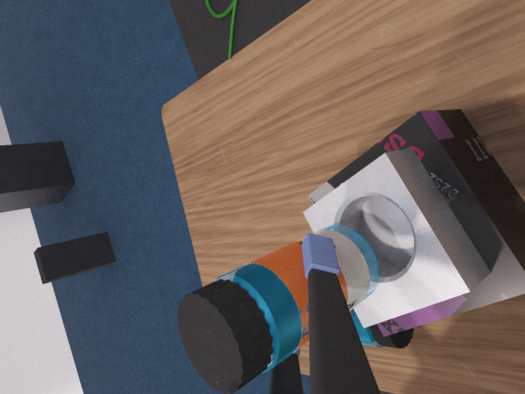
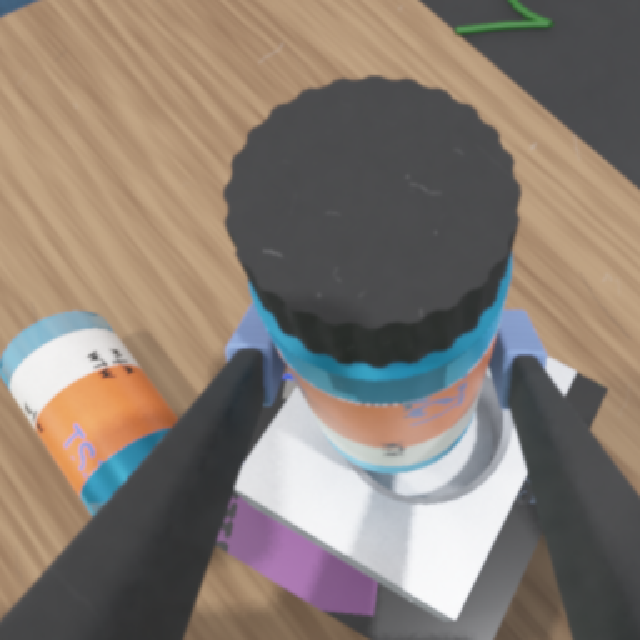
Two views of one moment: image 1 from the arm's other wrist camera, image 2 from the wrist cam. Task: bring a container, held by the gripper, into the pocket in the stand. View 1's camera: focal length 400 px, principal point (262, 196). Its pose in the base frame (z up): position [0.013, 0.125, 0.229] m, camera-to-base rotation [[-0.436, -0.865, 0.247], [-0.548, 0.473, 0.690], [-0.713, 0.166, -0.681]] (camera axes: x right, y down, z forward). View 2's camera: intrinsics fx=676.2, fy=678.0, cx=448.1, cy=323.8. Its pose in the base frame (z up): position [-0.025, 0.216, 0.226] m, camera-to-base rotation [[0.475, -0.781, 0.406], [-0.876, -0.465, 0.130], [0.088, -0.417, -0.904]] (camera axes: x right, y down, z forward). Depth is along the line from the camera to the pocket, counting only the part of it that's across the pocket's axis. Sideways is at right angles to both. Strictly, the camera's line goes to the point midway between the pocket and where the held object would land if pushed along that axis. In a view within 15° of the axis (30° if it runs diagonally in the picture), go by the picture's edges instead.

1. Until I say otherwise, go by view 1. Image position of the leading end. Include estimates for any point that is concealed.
(346, 261)

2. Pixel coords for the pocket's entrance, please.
(371, 237)

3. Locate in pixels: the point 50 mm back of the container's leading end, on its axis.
(264, 309)

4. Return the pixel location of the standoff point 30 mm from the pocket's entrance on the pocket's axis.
(331, 255)

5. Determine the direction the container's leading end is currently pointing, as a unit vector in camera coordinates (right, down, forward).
[0.70, -0.22, 0.67]

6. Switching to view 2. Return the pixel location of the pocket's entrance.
(425, 413)

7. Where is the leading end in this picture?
(396, 394)

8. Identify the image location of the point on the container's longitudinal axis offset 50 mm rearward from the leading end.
(384, 291)

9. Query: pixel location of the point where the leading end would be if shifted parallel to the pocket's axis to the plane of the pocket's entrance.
(395, 418)

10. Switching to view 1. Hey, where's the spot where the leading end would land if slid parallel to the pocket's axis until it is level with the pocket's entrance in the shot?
(367, 251)

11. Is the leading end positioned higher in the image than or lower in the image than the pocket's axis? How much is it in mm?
Lower, 4.6 mm

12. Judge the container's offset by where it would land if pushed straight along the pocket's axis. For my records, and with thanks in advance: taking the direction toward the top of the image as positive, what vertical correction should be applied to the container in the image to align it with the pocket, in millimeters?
+4.6 mm

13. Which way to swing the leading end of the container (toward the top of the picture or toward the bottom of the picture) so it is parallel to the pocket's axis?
Down

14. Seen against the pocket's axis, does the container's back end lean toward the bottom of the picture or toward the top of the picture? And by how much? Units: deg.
Down, 3 deg

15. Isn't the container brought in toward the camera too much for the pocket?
No

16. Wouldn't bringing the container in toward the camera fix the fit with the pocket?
Yes

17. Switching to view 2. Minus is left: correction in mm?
6.8 mm

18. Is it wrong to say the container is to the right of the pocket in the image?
Yes
